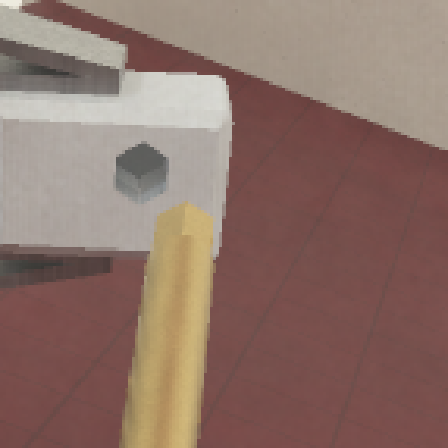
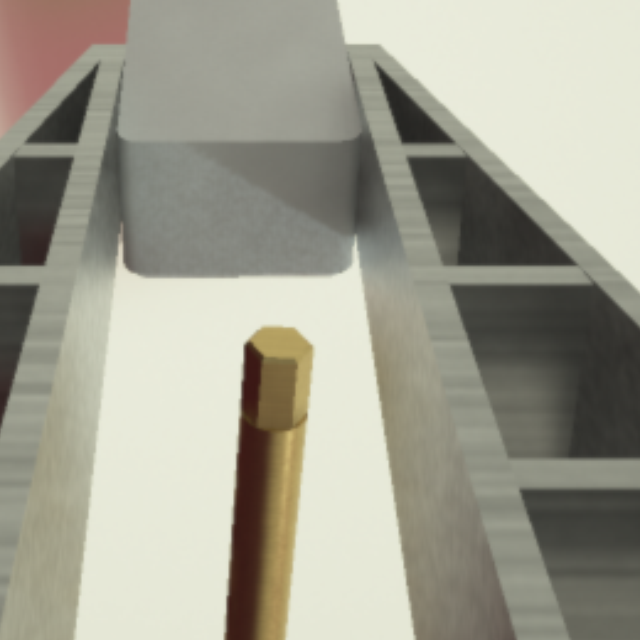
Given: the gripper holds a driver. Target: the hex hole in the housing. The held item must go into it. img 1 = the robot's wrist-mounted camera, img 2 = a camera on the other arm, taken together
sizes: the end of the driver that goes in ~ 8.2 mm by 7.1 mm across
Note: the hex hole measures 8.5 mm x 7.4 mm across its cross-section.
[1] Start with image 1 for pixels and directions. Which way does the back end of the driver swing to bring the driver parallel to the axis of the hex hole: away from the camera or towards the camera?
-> Towards

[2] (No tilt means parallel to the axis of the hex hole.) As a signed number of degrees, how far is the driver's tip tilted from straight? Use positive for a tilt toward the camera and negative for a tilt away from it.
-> +2°

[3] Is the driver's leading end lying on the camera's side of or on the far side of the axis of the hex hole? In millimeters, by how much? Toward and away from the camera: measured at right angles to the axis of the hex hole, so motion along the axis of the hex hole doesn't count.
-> 2.7 mm to the camera's side

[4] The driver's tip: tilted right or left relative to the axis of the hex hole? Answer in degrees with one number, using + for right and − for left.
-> 5

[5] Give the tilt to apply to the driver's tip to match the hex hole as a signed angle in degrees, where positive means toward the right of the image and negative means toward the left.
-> -5°

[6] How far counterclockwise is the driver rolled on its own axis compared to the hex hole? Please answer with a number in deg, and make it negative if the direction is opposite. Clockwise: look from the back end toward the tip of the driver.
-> 2
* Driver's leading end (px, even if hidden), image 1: (184, 231)
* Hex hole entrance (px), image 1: (141, 173)
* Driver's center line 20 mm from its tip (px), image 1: (175, 306)
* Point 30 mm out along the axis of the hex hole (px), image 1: (146, 262)
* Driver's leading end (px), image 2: (279, 341)
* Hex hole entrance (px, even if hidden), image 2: (254, 161)
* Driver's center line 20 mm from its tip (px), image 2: (268, 473)
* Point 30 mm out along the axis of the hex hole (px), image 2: (251, 378)
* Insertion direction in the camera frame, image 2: [0.00, -0.85, -0.53]
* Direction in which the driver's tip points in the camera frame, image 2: [0.05, -0.89, -0.45]
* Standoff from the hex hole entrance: 28.5 mm
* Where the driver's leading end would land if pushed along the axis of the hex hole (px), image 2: (286, 137)
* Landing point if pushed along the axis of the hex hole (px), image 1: (176, 149)

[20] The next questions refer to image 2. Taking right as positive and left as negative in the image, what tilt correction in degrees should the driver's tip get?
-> -2°

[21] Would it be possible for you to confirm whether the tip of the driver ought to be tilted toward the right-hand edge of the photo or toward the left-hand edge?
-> It ought to be tilted toward the left-hand edge.
